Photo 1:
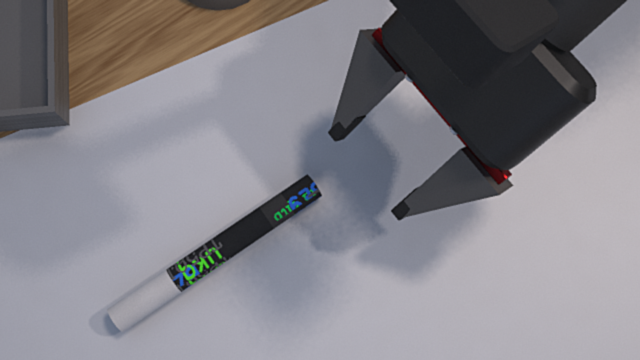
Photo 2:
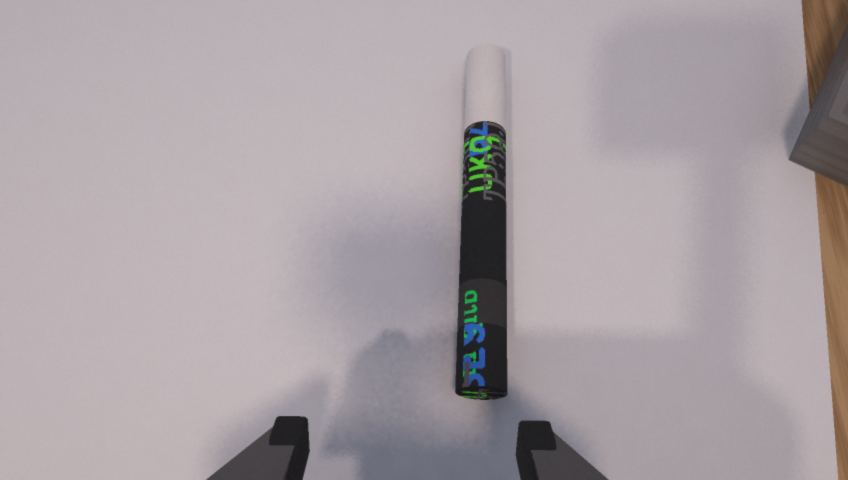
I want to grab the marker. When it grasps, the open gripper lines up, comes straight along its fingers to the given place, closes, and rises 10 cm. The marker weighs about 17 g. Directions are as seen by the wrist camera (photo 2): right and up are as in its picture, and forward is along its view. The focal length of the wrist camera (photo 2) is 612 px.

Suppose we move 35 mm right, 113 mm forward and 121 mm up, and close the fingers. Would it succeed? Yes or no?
Yes

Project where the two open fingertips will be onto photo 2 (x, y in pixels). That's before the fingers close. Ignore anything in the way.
[445, 56] and [560, 59]

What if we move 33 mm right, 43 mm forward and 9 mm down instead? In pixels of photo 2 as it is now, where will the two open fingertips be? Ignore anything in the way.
[444, 419] and [603, 422]

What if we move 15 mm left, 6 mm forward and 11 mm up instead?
[251, 380] and [450, 384]

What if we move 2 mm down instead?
[308, 441] and [515, 445]

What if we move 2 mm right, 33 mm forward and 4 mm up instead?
[339, 383] and [507, 386]

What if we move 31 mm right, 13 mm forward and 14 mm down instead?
[441, 475] and [631, 478]

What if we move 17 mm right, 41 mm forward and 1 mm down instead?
[393, 394] and [554, 397]
